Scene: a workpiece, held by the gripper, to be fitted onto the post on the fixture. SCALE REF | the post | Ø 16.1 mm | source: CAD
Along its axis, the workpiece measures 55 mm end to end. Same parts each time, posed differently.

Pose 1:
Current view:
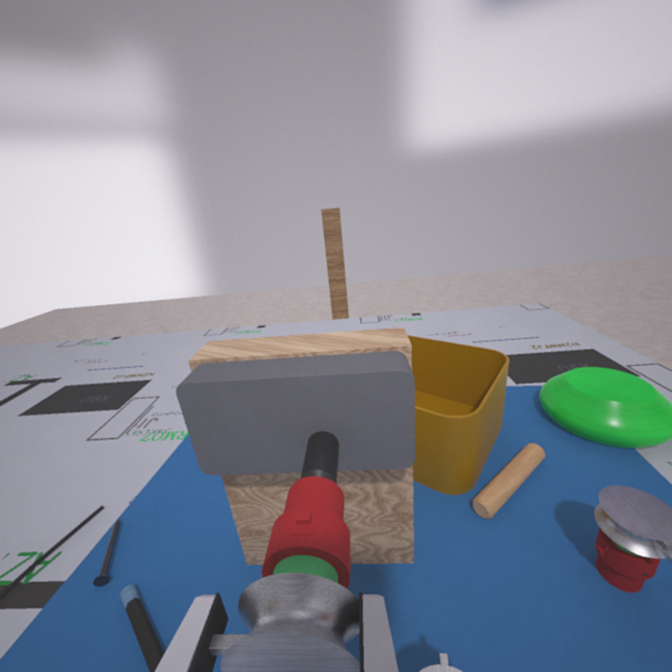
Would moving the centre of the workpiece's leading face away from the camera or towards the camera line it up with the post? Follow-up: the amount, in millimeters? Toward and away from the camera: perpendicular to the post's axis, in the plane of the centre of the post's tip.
0 mm
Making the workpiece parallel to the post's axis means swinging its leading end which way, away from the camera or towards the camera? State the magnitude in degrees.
0 deg

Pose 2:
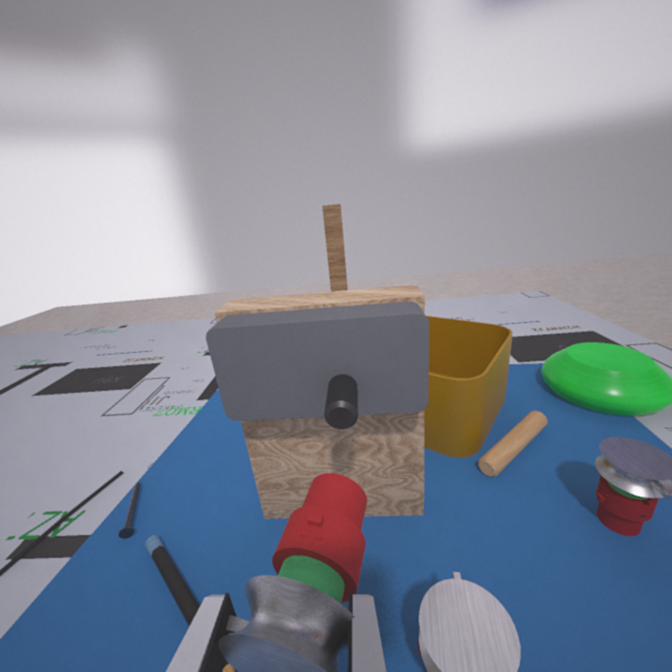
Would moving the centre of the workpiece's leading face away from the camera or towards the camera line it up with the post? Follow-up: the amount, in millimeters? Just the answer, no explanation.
16 mm towards
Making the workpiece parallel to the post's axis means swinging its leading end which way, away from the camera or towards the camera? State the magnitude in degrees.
7 deg away

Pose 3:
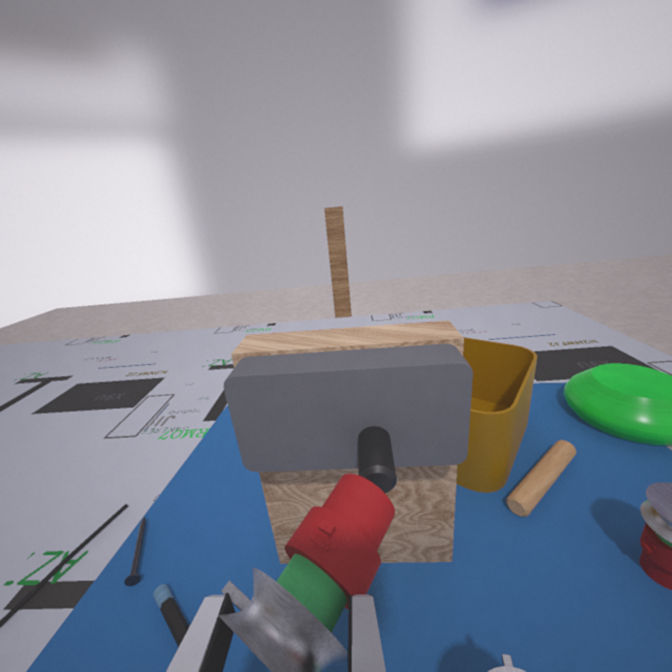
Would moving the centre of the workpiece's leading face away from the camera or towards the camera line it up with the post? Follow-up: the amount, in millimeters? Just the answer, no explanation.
5 mm away
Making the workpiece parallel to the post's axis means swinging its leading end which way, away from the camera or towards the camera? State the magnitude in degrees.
14 deg away

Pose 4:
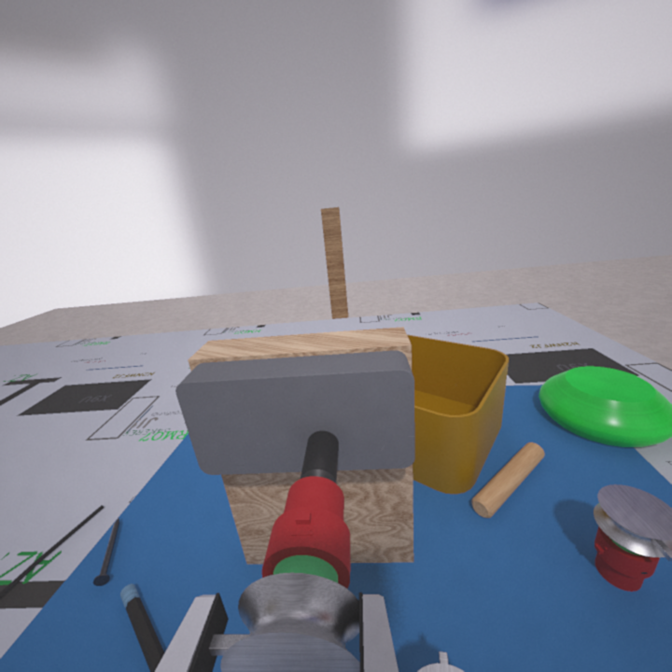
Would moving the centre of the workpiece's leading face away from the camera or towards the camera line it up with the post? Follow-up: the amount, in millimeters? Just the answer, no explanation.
0 mm
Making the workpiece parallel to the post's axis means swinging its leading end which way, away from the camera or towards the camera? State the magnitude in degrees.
0 deg

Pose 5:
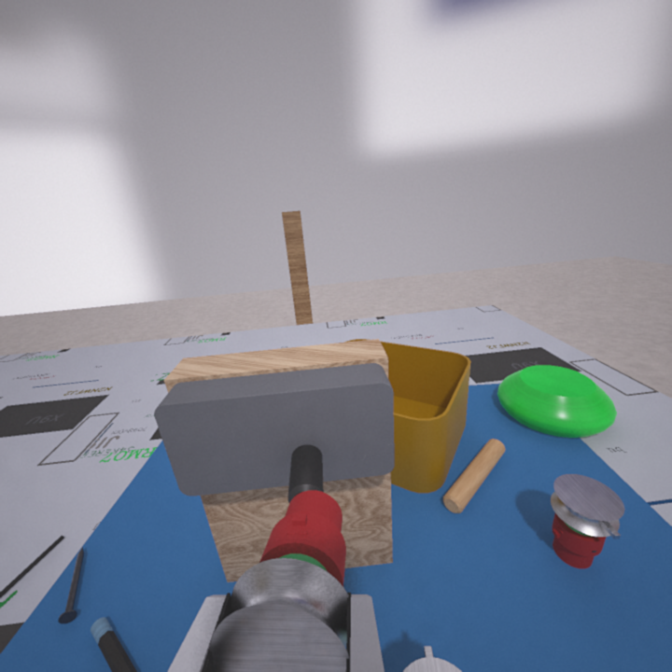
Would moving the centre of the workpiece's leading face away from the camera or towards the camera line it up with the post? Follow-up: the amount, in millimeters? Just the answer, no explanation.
0 mm
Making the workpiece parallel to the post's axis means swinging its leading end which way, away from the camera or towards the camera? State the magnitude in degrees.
12 deg towards

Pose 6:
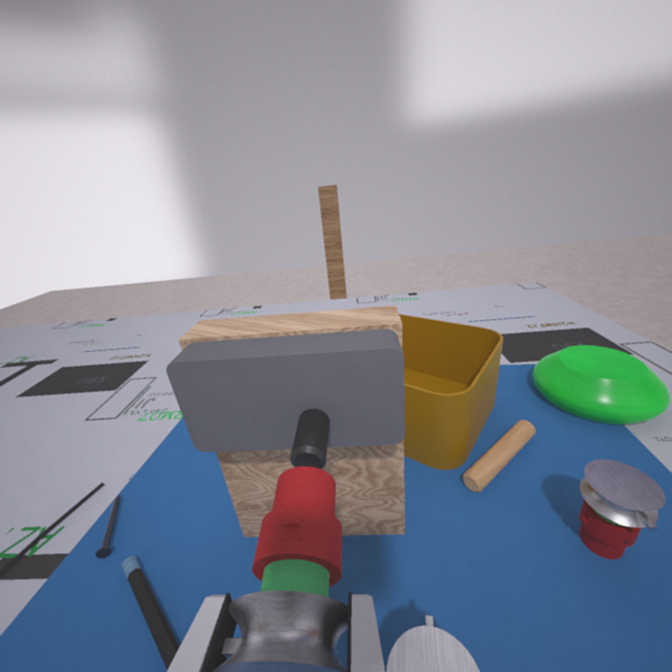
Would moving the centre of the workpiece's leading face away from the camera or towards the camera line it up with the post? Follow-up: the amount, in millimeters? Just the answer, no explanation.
1 mm away
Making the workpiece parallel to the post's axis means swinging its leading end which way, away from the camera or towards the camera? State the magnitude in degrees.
9 deg away

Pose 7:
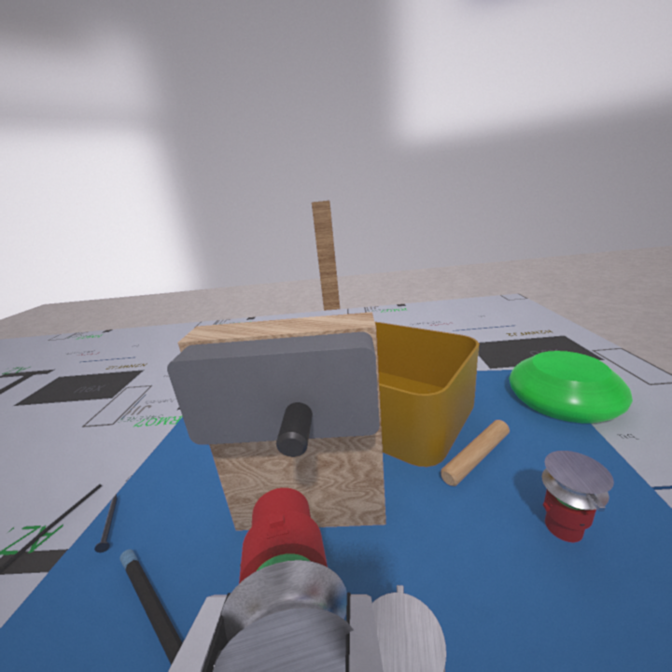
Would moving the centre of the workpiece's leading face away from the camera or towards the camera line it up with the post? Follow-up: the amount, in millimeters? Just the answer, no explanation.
6 mm towards
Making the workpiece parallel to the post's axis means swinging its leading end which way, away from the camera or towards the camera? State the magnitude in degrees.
13 deg towards

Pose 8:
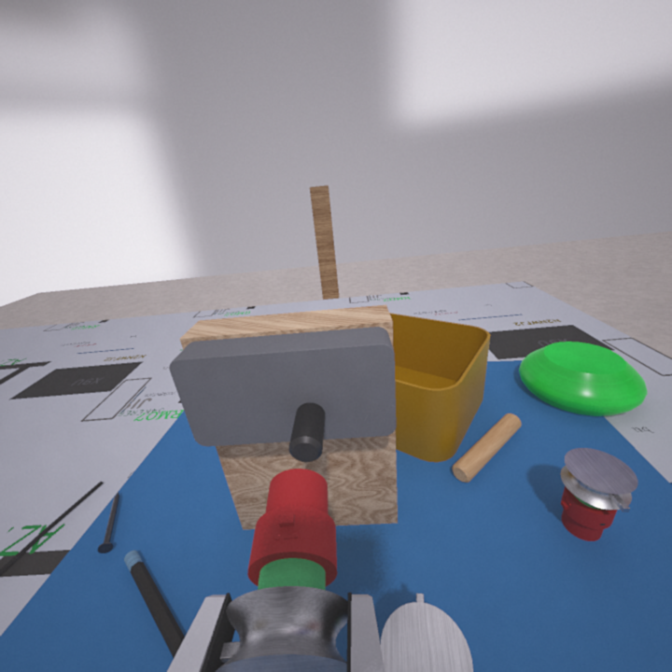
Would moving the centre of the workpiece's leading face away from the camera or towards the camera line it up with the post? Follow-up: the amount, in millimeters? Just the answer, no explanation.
2 mm away
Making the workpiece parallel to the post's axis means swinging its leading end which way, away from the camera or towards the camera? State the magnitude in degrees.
6 deg away
